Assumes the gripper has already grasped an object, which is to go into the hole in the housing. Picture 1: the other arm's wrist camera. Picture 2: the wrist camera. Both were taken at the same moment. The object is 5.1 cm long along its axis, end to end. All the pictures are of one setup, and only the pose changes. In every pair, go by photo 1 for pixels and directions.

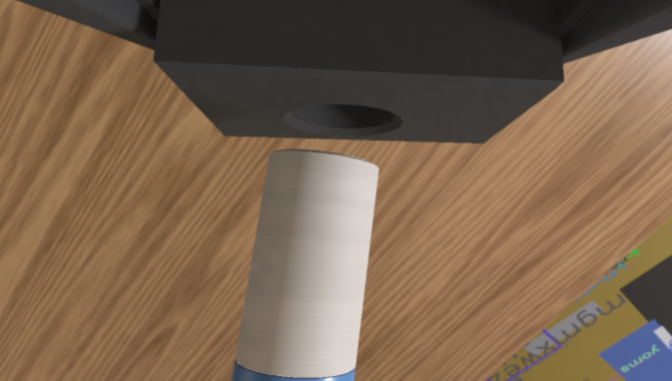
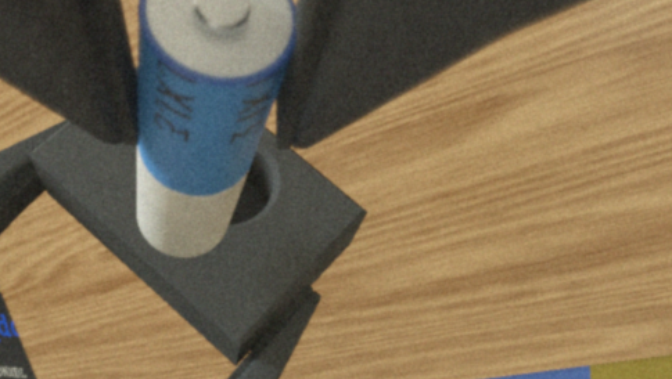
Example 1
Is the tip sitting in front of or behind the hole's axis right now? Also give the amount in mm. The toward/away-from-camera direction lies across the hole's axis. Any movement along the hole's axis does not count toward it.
In front, 13 mm
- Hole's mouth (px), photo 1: x=344, y=122
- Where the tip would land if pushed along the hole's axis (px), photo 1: x=327, y=96

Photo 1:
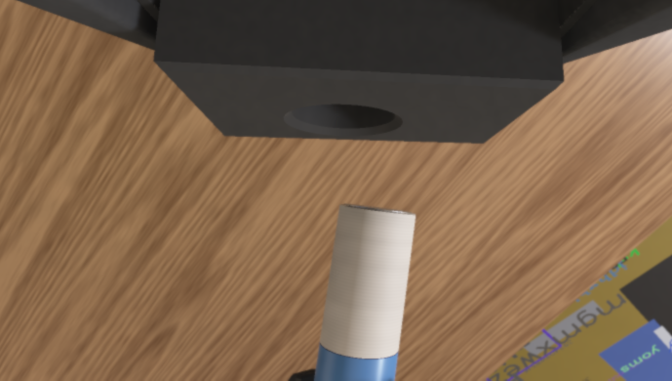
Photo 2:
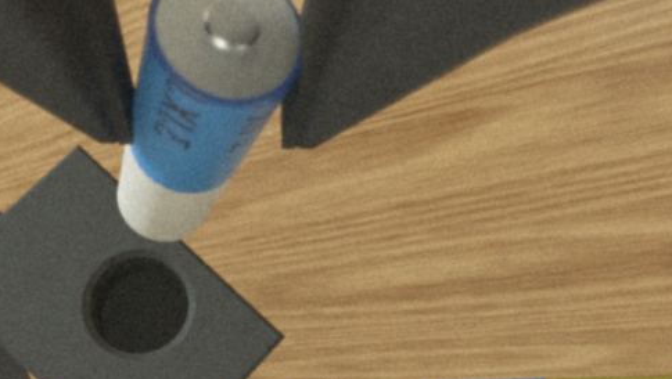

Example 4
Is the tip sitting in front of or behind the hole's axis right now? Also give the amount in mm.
Behind, 14 mm
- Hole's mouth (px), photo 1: x=344, y=122
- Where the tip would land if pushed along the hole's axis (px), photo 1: x=378, y=142

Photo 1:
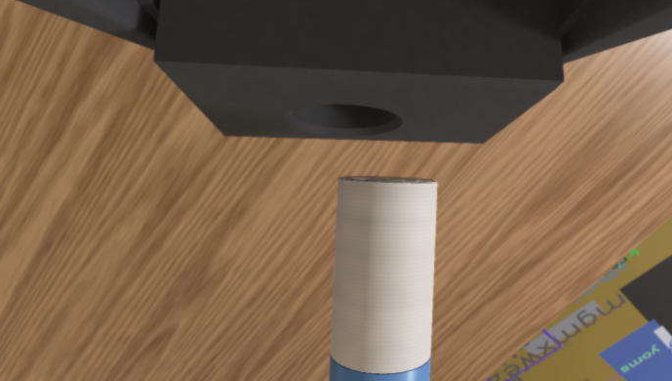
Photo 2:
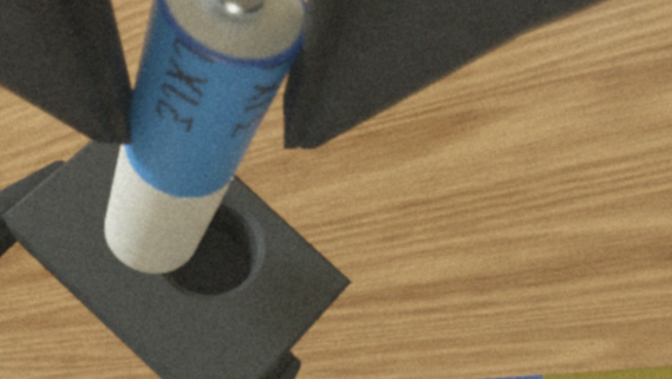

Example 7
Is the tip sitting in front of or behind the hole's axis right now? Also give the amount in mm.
In front, 7 mm
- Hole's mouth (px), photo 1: x=344, y=122
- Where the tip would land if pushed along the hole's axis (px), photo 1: x=388, y=110

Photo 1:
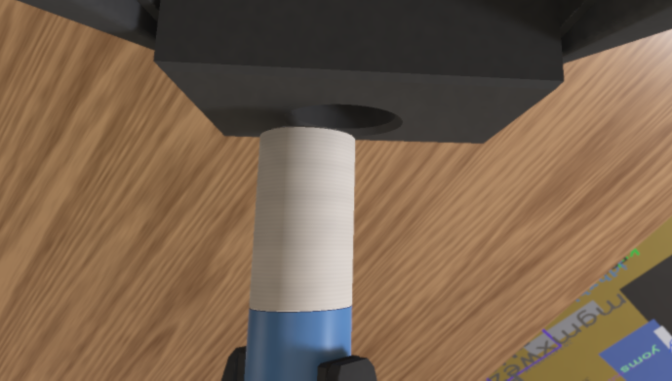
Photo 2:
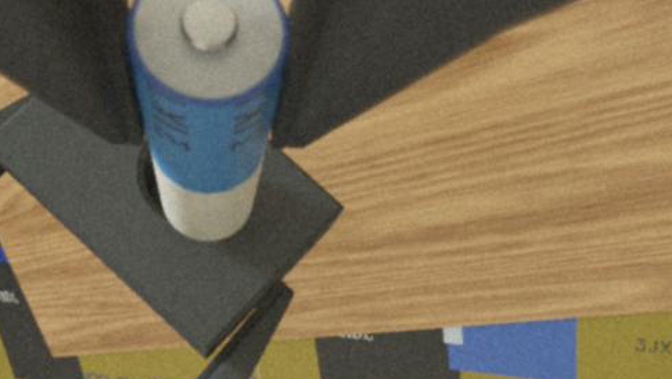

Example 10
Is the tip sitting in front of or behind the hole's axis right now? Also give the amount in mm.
In front, 2 mm
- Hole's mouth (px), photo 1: x=344, y=122
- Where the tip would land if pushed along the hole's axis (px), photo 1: x=309, y=116

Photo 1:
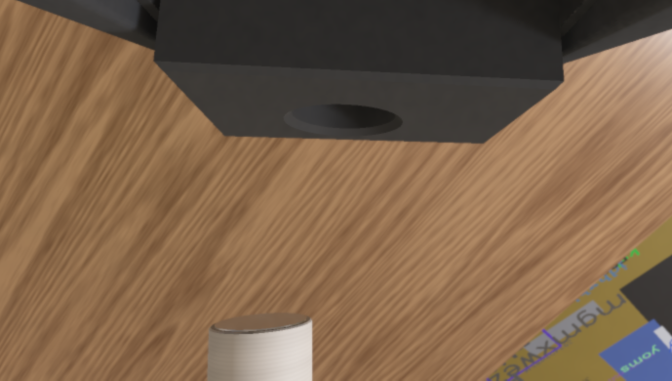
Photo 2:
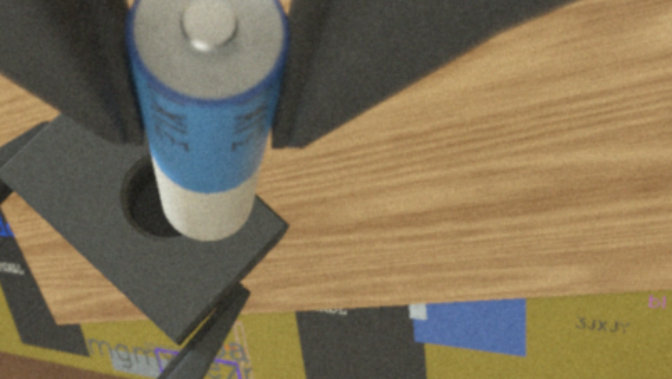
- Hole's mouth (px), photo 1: x=344, y=122
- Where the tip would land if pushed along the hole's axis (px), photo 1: x=273, y=120

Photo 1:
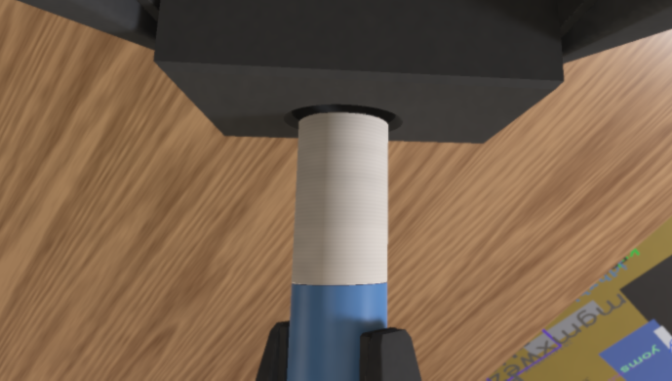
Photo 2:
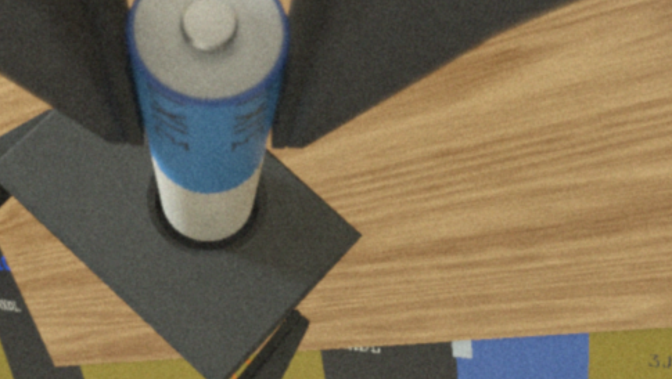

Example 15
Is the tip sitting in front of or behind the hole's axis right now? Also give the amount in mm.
0 mm
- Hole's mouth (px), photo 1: x=344, y=122
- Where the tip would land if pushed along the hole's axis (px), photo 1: x=344, y=122
